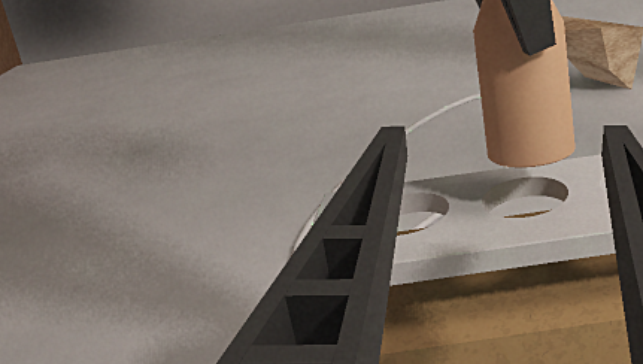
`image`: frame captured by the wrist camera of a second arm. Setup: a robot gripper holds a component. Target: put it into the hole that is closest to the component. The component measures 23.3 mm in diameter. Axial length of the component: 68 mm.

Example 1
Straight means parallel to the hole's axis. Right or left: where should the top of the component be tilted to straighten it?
left

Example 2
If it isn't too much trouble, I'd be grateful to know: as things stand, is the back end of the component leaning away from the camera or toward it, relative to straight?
Away

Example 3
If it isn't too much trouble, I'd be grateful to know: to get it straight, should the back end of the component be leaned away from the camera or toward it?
Toward

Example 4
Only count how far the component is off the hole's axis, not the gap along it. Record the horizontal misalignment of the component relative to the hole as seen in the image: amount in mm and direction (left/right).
3.3 mm right

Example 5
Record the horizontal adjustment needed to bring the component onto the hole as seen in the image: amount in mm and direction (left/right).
3.3 mm left

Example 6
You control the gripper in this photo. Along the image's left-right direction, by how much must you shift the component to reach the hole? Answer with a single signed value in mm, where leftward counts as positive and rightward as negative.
+3.3 mm
